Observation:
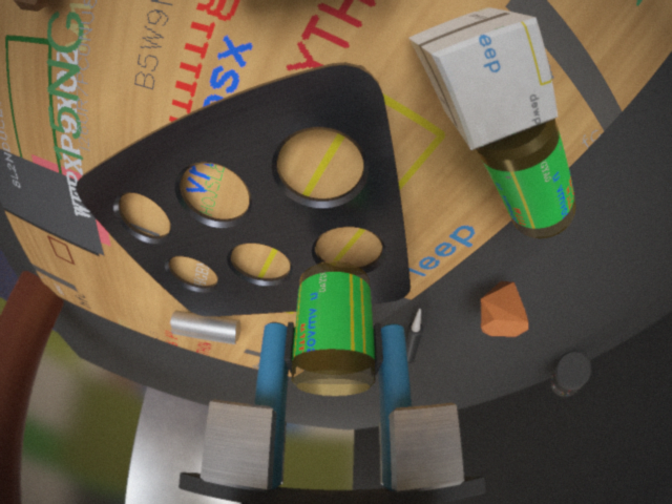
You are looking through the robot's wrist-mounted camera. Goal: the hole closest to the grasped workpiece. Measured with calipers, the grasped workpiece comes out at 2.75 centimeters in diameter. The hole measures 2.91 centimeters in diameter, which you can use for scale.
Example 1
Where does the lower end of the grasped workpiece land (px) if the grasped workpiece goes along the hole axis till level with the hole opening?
(336, 252)
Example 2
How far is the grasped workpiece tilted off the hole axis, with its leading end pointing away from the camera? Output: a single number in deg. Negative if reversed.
0
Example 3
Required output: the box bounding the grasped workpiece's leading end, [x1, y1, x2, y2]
[305, 260, 364, 295]
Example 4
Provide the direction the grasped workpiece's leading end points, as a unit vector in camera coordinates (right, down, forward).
[0.01, -0.76, 0.65]
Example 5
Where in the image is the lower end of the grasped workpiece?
(334, 279)
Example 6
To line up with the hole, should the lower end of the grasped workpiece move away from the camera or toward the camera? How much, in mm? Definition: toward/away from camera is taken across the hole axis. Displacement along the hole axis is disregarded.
Away, 0.8 mm
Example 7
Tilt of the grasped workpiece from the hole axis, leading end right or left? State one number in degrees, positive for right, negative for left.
-2
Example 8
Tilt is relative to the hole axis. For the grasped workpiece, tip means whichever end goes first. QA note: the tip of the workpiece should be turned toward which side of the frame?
Right
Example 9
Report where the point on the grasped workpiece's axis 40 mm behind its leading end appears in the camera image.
(333, 378)
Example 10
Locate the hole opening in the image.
(348, 254)
